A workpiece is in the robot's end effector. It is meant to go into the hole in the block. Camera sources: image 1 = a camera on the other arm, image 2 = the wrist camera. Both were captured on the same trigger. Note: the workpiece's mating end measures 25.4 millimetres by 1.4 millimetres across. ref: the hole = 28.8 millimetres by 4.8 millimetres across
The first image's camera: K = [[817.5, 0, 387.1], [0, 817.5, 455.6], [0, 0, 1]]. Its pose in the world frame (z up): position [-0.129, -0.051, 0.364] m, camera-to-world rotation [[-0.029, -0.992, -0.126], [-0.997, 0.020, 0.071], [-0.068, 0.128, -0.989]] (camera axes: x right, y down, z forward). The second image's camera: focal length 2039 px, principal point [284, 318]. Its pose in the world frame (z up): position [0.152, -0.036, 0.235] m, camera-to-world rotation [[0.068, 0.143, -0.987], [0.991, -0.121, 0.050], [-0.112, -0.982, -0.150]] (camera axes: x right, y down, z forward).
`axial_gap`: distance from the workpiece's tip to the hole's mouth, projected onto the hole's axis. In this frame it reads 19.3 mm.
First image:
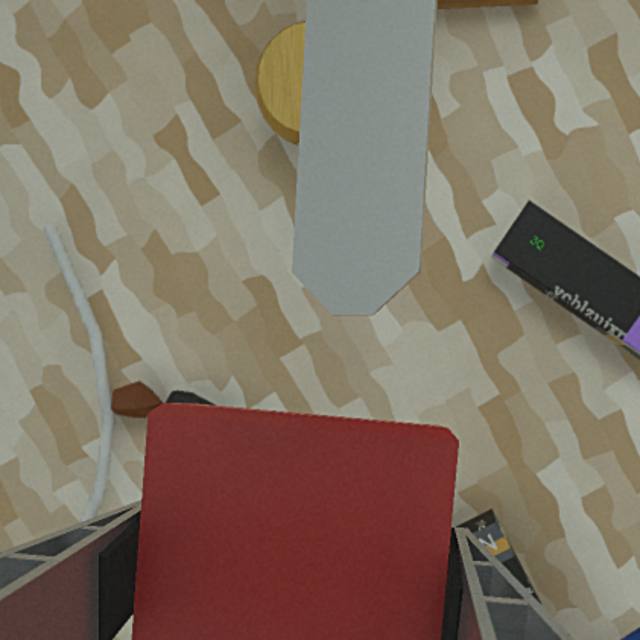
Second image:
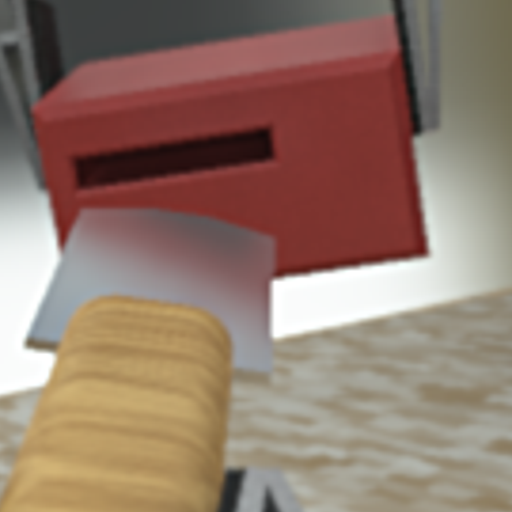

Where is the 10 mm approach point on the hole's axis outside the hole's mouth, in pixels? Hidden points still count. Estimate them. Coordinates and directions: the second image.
[167, 171]
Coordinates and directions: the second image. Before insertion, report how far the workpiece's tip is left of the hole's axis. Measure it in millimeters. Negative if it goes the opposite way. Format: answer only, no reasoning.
-3
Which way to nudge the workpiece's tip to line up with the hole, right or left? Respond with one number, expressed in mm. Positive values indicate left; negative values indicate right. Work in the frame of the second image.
+3
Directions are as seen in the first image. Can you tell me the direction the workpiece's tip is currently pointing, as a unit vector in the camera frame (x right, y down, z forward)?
[-0.06, 1.00, 0.02]
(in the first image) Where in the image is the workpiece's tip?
[352, 315]
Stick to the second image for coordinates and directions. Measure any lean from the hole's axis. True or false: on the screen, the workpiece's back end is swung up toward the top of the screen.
False
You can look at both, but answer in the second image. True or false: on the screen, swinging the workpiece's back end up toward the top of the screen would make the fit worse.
False
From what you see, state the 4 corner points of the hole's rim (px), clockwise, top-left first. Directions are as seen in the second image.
[72, 159], [270, 128], [275, 161], [78, 191]
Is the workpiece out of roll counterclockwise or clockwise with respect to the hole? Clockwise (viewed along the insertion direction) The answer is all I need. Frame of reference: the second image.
Clockwise
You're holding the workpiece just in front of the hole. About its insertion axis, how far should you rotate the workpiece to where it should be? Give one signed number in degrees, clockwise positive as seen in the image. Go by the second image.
-18°
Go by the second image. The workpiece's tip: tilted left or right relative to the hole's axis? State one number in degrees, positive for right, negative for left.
-2
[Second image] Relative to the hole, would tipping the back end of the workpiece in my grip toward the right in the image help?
No
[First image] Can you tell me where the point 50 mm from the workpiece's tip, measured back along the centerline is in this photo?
[368, 46]
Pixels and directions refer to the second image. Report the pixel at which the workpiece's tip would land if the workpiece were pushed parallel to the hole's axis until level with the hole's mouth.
[191, 190]
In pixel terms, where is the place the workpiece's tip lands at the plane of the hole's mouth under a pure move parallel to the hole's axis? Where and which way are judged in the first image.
[343, 417]
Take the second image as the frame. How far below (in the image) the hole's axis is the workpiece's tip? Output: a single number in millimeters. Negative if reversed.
+4
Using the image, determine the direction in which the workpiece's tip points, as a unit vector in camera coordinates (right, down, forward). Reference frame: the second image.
[0.00, -0.26, 0.96]
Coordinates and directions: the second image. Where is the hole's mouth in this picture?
[173, 160]
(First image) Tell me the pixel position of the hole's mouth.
[351, 418]
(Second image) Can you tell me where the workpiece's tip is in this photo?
[180, 215]
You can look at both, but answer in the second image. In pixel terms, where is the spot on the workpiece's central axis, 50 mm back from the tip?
[158, 312]
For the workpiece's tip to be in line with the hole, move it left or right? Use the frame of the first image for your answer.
Right
